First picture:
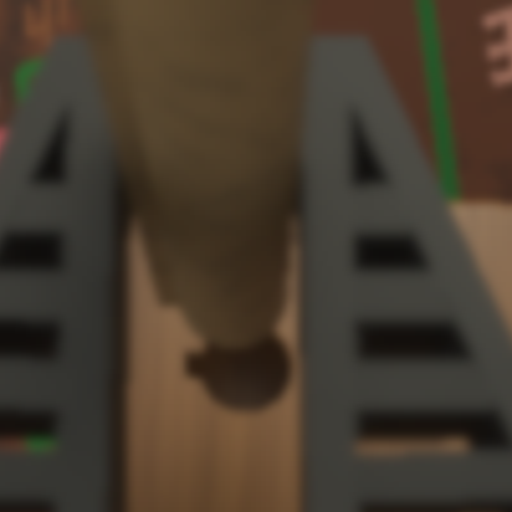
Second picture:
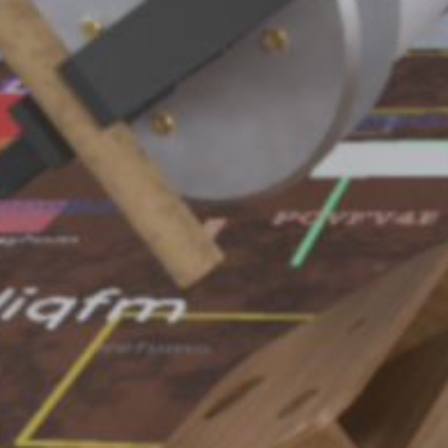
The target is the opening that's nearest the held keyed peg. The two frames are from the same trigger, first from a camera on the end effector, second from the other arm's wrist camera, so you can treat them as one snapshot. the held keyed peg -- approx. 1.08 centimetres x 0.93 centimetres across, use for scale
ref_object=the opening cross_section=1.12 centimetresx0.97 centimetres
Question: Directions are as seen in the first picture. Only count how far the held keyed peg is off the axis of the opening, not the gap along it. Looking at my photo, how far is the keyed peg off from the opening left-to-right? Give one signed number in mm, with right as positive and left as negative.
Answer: -1 mm
